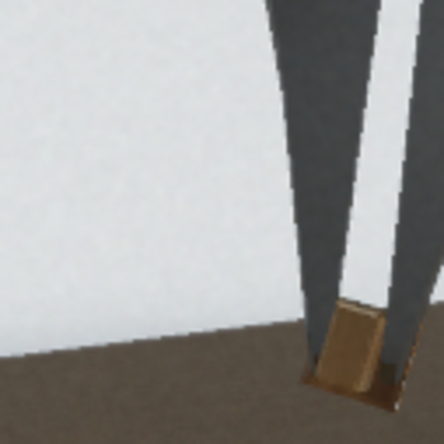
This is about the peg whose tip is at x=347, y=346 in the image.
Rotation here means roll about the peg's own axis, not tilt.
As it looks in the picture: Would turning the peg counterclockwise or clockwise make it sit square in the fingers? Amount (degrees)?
counterclockwise, 11.1°
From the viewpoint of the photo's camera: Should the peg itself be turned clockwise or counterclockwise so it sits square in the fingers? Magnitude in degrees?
counterclockwise, 11.1°
